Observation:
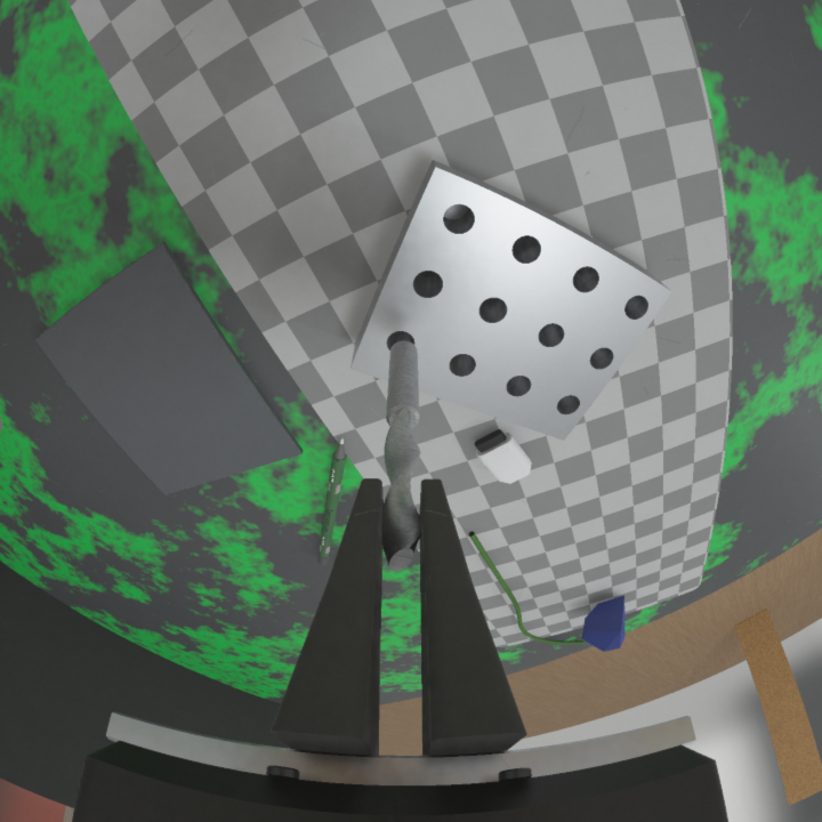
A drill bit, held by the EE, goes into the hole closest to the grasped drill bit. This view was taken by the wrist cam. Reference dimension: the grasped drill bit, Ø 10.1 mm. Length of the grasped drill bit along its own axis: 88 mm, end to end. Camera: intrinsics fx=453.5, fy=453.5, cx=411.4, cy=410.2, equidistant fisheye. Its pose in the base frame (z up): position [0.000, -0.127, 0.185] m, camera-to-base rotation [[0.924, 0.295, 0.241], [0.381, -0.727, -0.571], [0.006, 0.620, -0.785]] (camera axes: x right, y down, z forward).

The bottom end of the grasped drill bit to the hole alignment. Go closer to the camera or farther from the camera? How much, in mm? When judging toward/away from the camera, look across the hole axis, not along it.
farther, 6.7 mm
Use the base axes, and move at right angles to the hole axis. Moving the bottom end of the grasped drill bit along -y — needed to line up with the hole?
yes
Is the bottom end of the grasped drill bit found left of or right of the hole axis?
right
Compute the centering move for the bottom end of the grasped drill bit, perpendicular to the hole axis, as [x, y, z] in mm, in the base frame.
[1.2, -6.7, 0.0]
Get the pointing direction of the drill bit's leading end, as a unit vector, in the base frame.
[0.00, 0.00, -1.00]
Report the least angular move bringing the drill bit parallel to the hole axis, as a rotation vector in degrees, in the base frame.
[0, 0, 0]
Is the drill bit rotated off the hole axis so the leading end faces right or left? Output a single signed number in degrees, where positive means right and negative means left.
0
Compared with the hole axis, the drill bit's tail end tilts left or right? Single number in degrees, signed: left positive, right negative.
0
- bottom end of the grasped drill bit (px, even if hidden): (403, 351)
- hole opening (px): (400, 343)
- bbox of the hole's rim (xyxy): [386, 330, 414, 355]
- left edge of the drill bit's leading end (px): (392, 351)
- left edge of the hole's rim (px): (386, 343)
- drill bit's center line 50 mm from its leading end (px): (402, 443)
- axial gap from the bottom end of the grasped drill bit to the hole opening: 17.6 mm
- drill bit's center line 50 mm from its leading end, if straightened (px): (402, 443)
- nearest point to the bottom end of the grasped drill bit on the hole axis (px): (400, 366)
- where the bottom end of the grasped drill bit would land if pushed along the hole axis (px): (404, 328)
